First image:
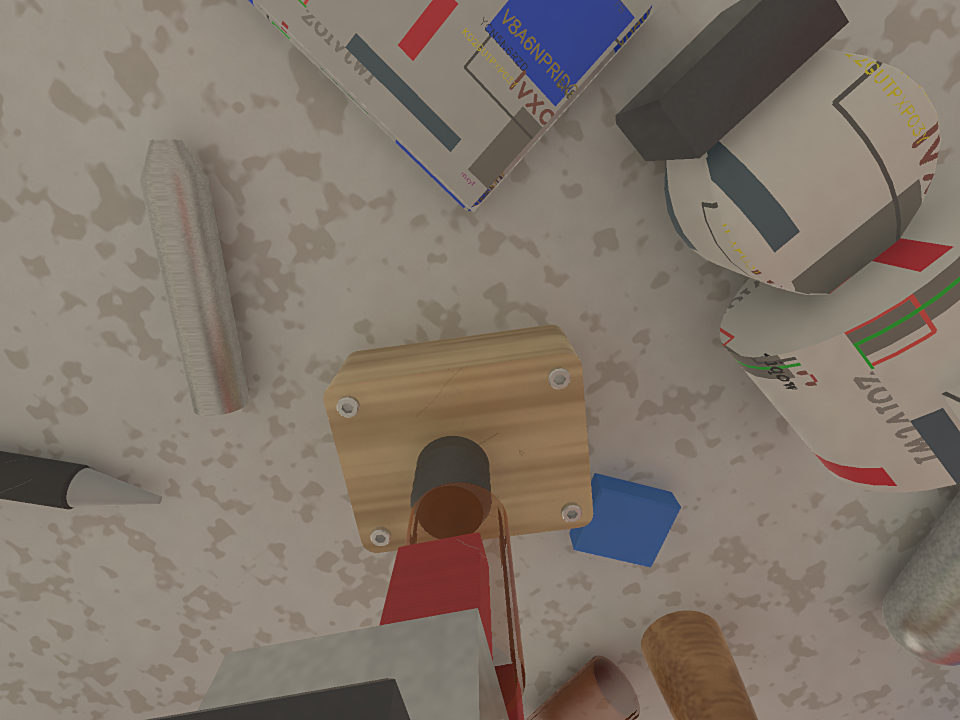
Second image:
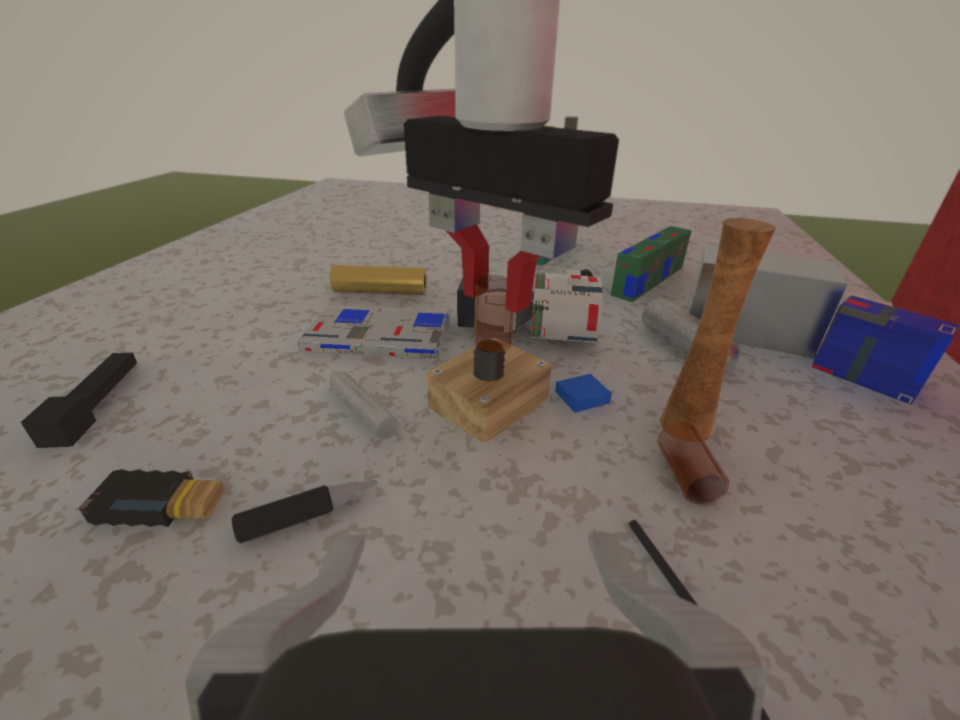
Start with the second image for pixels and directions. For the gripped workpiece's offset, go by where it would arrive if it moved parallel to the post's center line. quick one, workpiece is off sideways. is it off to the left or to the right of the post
to the right

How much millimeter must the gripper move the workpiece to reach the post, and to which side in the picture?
2 mm to the left

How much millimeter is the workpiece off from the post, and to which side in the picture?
2 mm to the right
